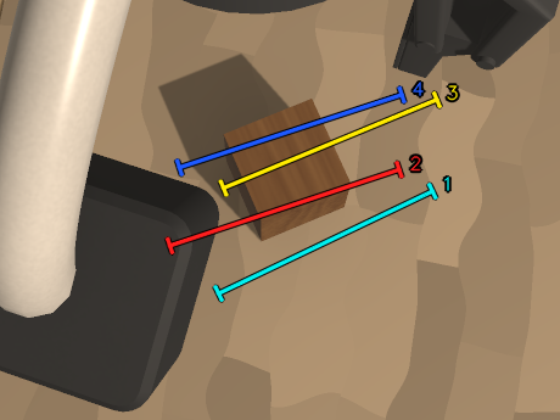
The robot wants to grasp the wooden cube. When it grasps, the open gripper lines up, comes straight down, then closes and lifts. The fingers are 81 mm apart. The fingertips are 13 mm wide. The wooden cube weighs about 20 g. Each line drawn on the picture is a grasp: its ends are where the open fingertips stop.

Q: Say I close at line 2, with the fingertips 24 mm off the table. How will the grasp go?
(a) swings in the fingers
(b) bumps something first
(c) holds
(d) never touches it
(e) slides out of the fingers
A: c
